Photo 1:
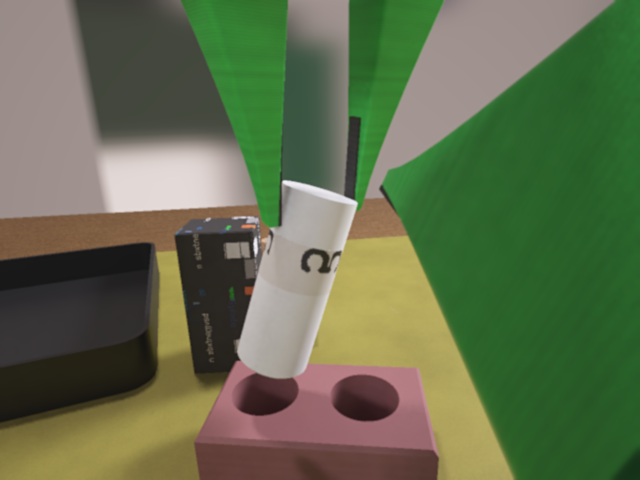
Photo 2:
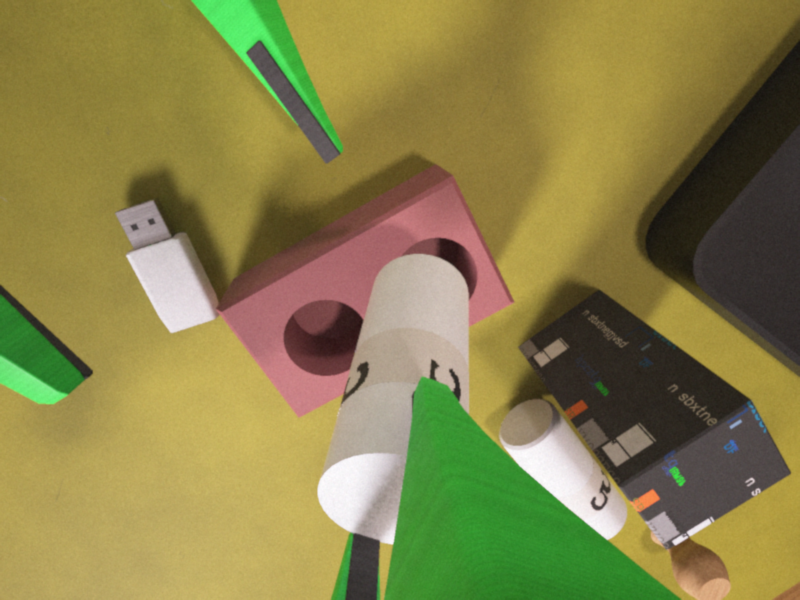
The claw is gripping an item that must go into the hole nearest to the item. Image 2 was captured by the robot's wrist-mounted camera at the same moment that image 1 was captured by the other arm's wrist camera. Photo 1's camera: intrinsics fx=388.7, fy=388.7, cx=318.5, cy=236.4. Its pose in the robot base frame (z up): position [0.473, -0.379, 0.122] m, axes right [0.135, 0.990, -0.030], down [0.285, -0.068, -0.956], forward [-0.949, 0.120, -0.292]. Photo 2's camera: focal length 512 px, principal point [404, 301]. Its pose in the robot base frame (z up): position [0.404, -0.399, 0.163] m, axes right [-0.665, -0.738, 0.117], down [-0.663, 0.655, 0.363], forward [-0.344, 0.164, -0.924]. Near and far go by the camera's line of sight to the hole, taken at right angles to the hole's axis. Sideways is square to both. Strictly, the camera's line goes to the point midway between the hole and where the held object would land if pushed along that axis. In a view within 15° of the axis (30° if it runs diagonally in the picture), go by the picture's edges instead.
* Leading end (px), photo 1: [271, 358]
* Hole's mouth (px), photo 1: [265, 391]
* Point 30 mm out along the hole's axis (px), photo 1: [259, 317]
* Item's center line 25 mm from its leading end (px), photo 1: [291, 291]
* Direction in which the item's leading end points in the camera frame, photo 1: [-0.28, 0.94, 0.21]
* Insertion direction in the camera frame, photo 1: [0.03, 0.96, 0.29]
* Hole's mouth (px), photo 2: [435, 279]
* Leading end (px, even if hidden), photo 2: [420, 293]
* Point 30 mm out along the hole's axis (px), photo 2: [458, 321]
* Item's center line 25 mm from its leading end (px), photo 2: [411, 360]
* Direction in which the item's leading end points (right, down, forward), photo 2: [0.10, -0.57, 0.81]
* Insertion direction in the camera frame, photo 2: [-0.12, -0.36, 0.92]
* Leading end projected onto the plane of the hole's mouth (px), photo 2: [411, 271]
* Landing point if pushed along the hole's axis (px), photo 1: [275, 403]
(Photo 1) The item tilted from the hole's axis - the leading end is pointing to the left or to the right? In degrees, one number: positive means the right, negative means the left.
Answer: -18
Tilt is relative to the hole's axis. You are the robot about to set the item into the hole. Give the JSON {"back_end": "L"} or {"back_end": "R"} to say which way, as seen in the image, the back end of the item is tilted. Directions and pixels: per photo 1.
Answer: {"back_end": "R"}
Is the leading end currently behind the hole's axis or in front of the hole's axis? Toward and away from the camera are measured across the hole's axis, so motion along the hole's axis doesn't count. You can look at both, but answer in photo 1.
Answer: In front
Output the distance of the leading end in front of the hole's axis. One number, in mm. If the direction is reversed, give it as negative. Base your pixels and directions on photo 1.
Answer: 6.8
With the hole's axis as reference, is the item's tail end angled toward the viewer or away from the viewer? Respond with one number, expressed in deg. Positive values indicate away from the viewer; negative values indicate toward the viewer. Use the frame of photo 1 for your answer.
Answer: 1
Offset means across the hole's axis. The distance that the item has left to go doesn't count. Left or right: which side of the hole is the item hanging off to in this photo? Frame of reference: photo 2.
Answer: left
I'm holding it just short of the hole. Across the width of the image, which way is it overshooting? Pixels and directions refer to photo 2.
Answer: To the left.
